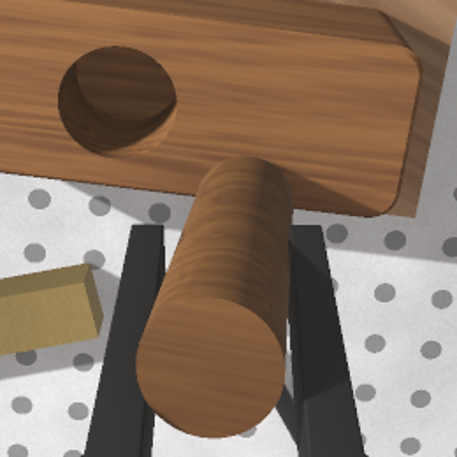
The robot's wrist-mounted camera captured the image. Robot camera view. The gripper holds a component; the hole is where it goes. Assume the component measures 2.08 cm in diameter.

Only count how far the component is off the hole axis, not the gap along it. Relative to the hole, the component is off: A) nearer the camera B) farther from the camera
B
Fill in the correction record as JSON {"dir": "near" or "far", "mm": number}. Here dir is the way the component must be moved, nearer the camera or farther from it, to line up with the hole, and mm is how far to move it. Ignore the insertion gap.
{"dir": "near", "mm": 18.0}
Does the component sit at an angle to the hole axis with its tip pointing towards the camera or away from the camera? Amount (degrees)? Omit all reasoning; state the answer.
Away, 5.6°
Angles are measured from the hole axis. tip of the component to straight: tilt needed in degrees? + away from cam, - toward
-5.6°
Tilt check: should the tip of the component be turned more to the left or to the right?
left
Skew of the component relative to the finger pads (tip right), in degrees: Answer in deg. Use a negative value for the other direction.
5.1
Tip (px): (245, 202)
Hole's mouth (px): (117, 103)
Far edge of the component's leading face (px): (237, 248)
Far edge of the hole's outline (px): (111, 158)
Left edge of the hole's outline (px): (57, 95)
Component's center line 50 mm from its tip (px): (222, 310)
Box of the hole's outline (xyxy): [57, 46, 177, 158]
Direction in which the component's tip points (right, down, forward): [0.07, -0.14, 0.99]
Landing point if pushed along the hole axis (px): (244, 199)
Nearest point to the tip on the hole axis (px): (116, 105)
